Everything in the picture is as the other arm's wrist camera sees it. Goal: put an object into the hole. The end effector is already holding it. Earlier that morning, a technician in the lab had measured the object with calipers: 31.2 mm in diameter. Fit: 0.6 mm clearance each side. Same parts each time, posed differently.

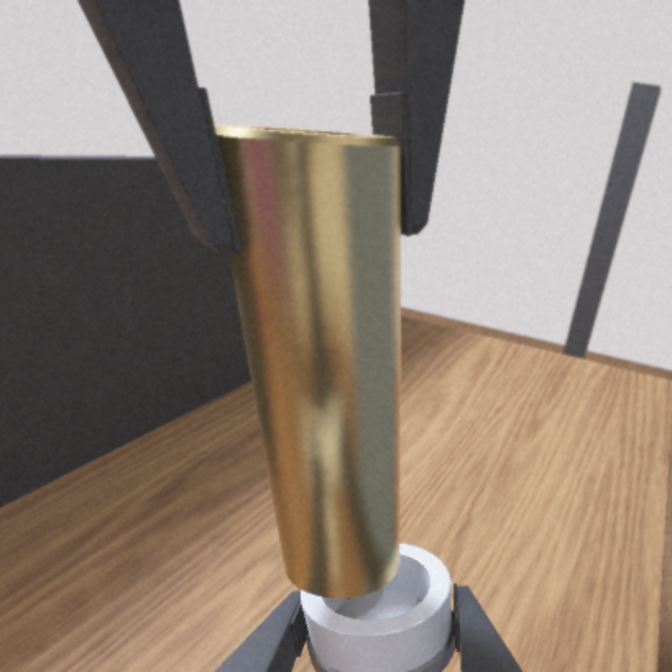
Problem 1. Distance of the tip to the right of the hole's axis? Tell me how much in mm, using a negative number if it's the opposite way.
-8.2
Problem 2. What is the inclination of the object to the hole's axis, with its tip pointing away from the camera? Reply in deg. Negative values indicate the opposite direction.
2.7
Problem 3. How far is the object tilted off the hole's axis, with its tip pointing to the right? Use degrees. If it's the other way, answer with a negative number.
-4.1
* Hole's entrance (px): (376, 583)
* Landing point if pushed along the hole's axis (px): (348, 593)

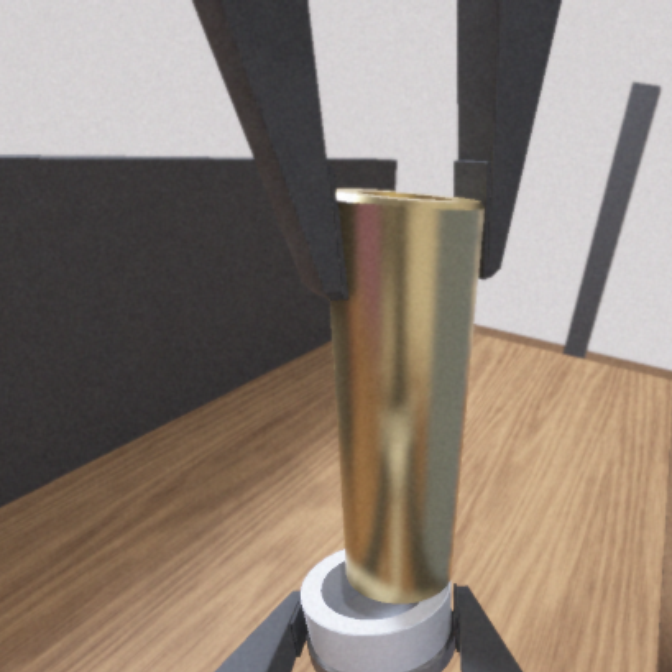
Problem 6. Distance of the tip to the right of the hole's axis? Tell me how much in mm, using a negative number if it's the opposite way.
7.2
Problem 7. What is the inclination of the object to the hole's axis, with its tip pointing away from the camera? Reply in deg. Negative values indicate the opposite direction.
0.0
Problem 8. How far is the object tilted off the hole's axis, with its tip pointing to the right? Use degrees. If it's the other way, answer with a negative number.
-5.2
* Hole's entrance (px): (376, 583)
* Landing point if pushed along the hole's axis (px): (399, 575)

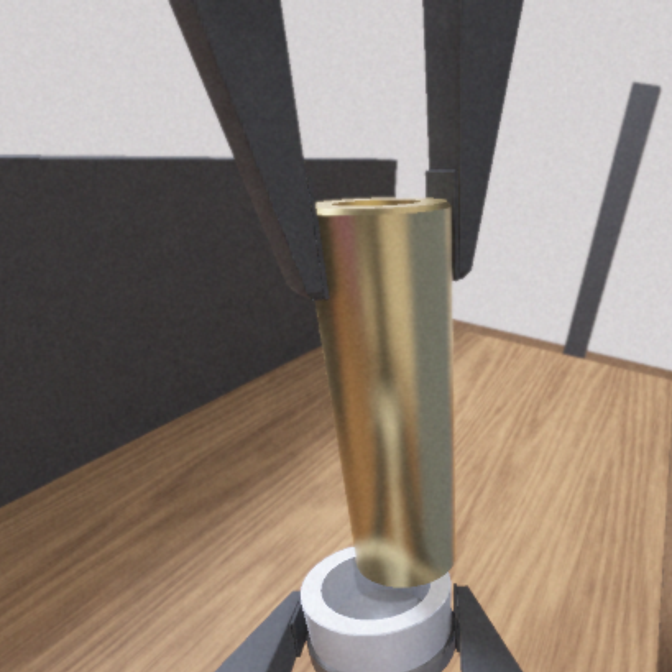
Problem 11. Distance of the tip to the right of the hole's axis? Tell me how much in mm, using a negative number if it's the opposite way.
9.9
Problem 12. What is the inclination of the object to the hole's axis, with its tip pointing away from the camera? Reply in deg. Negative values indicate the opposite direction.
0.0
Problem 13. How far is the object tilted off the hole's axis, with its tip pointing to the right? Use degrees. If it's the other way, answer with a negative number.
0.0
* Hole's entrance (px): (376, 583)
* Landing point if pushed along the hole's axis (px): (406, 556)

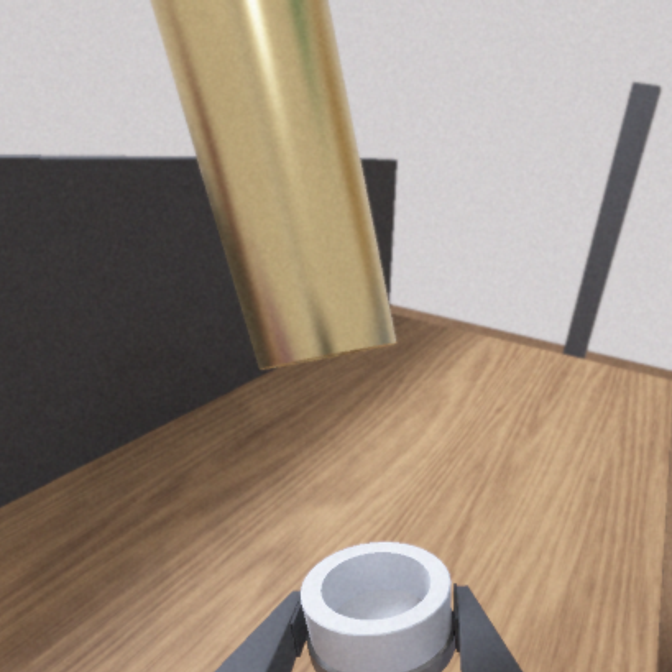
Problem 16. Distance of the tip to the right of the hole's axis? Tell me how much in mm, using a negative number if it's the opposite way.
-3.7
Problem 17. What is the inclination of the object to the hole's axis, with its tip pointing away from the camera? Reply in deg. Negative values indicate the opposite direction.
-16.3
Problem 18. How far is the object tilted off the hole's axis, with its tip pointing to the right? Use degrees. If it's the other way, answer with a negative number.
6.0
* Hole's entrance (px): (376, 583)
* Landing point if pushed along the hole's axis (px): (362, 576)

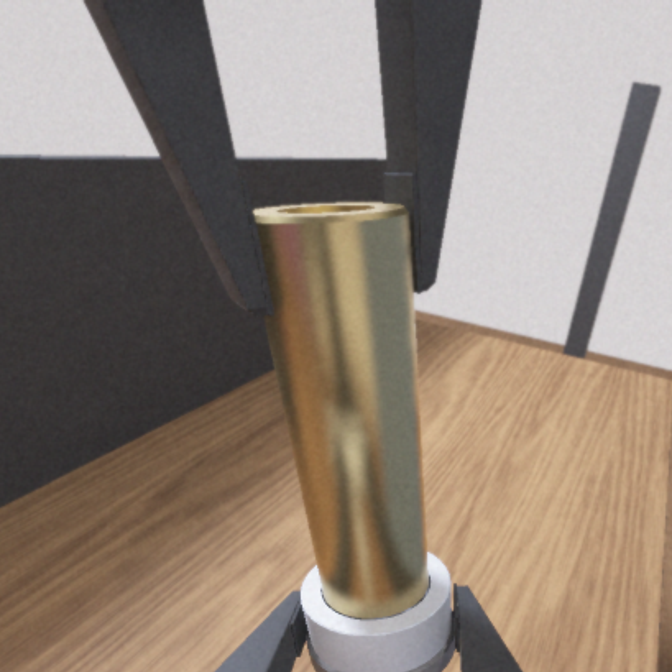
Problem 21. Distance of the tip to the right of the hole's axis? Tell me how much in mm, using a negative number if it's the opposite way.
0.0
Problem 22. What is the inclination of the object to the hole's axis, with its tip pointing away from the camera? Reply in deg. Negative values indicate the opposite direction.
0.0
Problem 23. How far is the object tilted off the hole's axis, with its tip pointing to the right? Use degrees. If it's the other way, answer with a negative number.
0.0
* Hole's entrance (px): (376, 583)
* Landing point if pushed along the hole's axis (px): (376, 583)

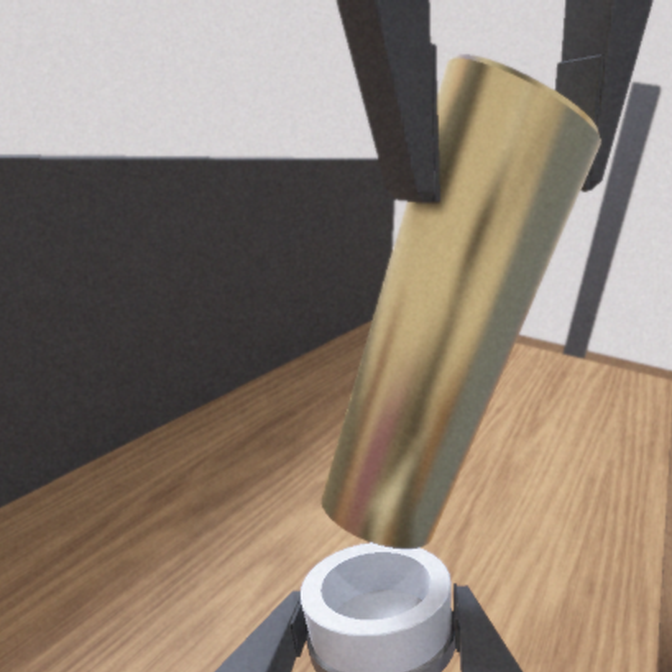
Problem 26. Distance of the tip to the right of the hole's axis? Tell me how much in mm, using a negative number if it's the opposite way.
3.1
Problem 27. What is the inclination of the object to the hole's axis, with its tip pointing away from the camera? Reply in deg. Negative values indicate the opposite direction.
-2.1
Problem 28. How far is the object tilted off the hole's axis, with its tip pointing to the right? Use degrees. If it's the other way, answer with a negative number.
-23.5
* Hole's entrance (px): (376, 583)
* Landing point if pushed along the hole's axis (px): (386, 582)

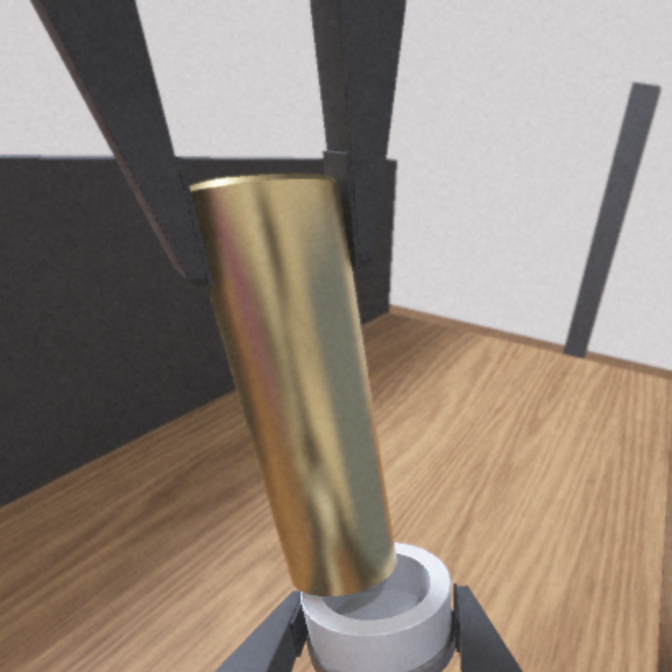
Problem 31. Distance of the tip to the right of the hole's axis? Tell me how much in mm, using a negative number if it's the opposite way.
-8.4
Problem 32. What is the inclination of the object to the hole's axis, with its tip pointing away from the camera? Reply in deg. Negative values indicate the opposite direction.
-7.2
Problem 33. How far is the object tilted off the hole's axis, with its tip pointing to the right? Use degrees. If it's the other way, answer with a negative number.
2.3
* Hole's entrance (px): (376, 583)
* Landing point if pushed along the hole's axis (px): (346, 579)

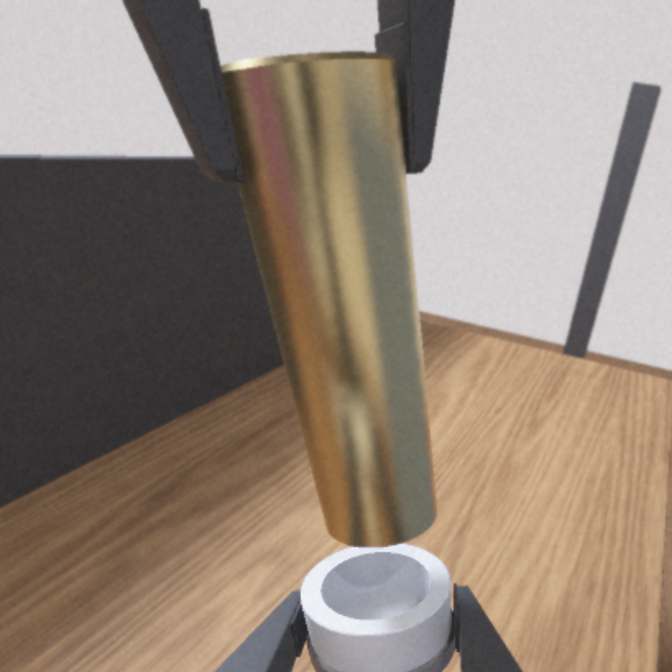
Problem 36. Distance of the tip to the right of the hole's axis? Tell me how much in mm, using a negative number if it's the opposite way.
4.0
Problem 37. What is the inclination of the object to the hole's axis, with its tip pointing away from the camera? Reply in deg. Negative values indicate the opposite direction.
1.1
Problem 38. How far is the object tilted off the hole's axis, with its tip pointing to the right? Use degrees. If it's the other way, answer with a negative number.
2.9
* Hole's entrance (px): (376, 583)
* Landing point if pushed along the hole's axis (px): (388, 573)
